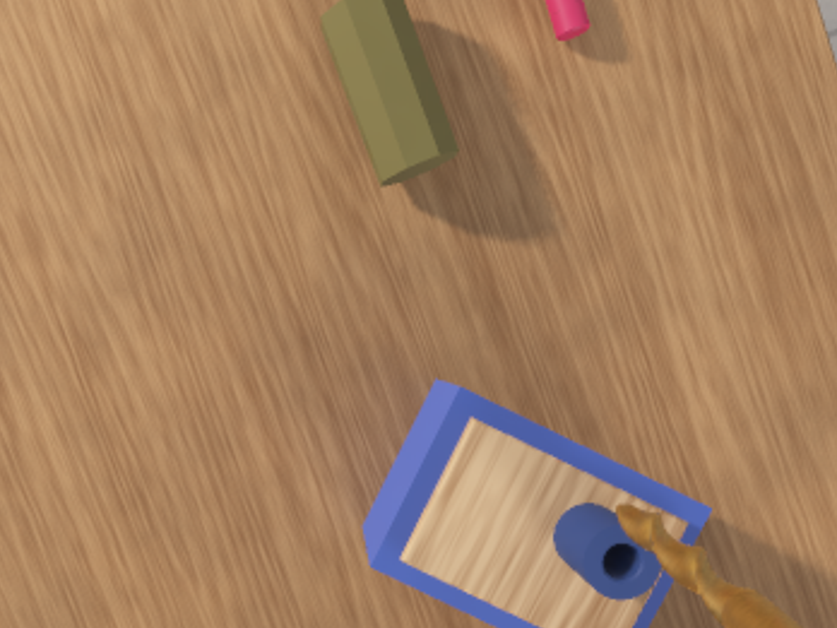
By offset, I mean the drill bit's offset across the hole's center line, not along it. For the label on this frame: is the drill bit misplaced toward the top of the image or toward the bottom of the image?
Top
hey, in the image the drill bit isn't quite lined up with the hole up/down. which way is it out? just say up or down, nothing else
up
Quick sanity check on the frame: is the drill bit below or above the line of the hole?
Above
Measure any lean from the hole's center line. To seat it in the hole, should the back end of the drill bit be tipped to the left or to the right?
left
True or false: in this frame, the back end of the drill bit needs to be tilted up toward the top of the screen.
True
